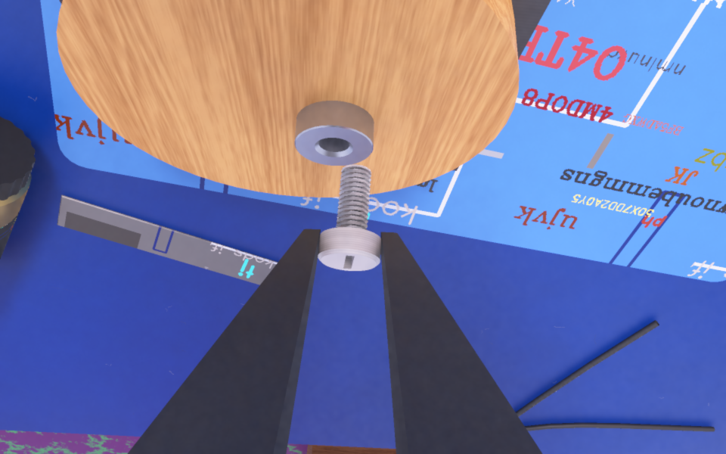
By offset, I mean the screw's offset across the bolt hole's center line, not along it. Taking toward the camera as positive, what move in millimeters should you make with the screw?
-4.6 mm

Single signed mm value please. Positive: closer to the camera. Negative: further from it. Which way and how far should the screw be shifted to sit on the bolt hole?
-4.6

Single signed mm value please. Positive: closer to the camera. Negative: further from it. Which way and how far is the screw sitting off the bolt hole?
4.6

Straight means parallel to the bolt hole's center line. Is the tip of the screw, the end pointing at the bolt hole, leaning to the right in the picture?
Yes

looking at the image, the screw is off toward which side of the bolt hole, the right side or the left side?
the right side
